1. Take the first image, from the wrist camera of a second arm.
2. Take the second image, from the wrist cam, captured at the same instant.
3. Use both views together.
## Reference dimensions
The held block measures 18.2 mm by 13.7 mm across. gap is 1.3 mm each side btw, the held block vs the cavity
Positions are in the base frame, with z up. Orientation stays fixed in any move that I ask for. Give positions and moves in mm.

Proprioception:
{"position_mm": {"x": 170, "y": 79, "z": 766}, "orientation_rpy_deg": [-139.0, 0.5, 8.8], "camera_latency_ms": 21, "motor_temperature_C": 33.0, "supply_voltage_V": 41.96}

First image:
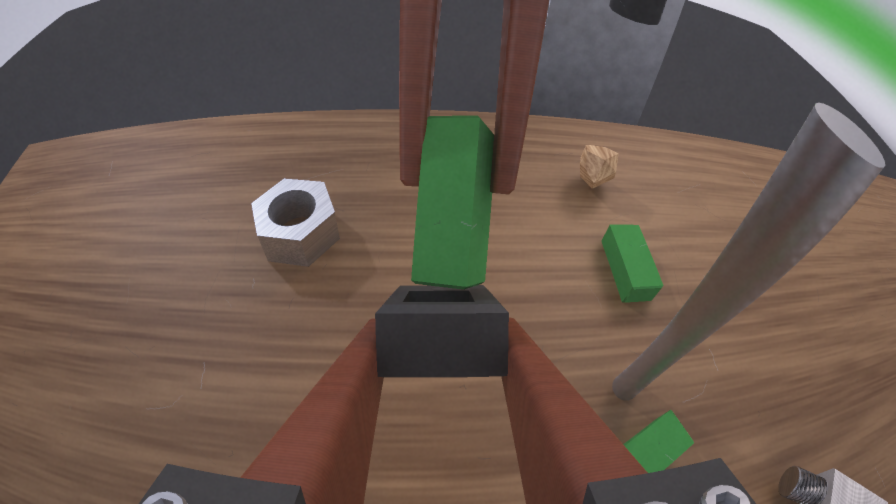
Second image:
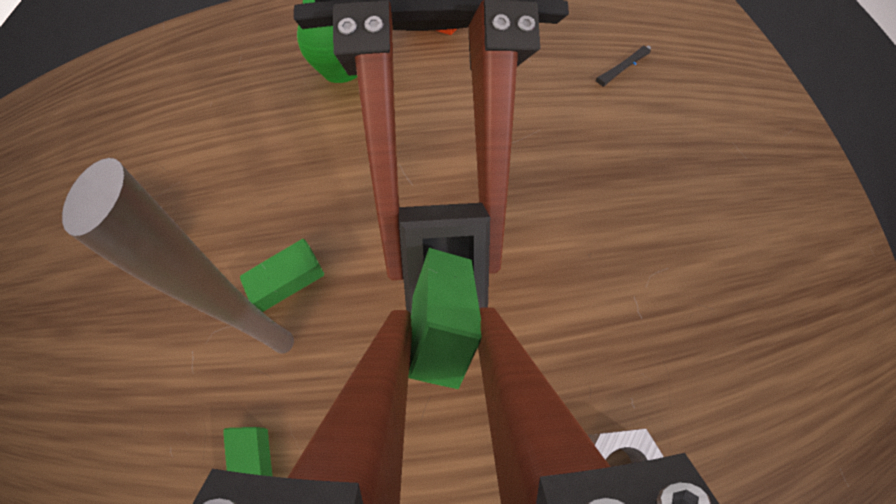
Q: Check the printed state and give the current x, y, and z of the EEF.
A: {"x": 170, "y": 79, "z": 766}
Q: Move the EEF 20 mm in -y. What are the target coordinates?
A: {"x": 170, "y": 59, "z": 766}
